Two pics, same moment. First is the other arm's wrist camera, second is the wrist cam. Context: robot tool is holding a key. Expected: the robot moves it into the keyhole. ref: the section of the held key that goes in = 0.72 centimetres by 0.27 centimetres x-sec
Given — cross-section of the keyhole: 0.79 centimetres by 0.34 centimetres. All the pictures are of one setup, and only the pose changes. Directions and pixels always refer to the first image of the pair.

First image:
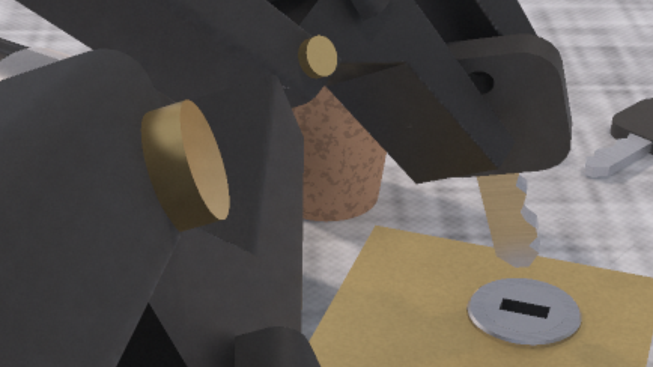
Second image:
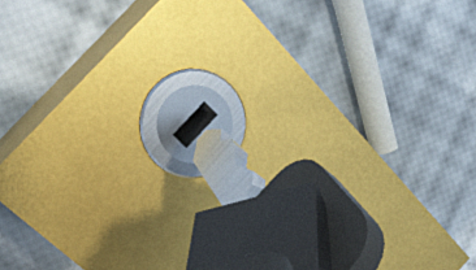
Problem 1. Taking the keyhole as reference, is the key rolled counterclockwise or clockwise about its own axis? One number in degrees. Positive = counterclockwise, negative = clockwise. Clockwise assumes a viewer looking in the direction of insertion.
7.3
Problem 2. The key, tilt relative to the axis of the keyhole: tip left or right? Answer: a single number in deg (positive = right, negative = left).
13.6
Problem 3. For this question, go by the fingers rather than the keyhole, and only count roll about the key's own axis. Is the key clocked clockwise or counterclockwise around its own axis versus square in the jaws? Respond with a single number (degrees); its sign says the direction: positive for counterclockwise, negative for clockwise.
21.2
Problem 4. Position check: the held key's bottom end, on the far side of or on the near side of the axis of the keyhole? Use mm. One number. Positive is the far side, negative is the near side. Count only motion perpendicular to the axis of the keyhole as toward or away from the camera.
0
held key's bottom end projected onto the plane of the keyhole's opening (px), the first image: (515, 309)

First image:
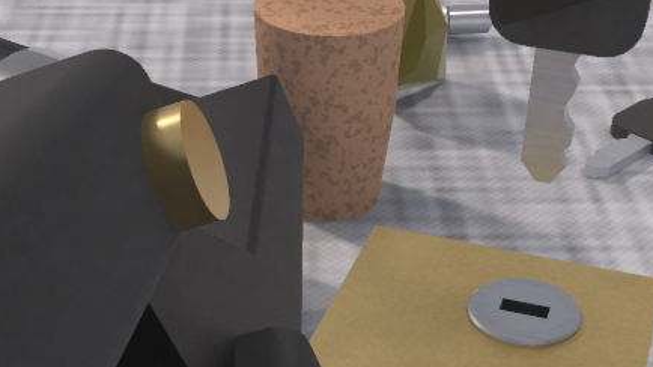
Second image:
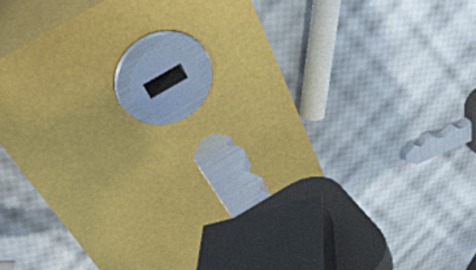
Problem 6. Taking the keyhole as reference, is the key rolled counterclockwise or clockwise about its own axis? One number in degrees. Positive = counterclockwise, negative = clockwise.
0.0
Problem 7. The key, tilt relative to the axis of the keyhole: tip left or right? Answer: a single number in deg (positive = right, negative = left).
0.0
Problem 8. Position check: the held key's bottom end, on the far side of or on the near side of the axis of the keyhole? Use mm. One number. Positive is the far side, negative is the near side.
0
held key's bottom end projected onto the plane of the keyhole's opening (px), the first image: (524, 308)
